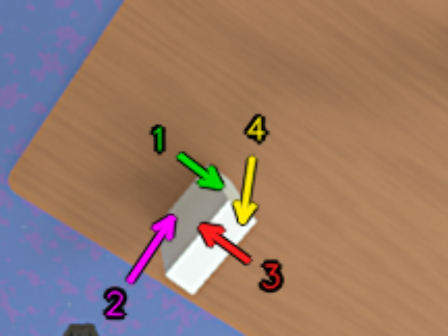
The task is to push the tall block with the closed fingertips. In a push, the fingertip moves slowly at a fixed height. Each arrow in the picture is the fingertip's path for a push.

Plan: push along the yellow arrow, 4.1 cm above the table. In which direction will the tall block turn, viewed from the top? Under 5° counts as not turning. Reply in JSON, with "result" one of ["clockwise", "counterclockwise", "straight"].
{"result": "clockwise"}
